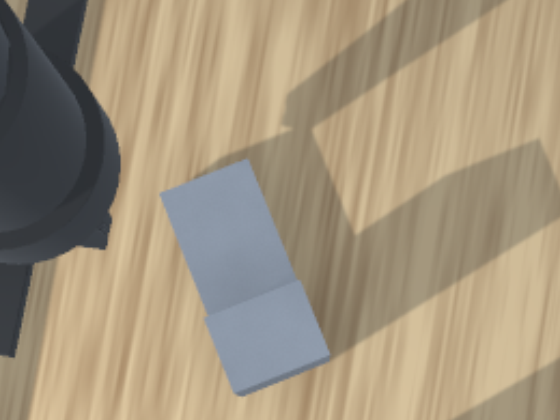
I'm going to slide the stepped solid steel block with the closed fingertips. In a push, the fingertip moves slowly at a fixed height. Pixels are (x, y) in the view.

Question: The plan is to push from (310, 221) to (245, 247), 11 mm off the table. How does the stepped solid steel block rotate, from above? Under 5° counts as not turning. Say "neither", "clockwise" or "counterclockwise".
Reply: counterclockwise
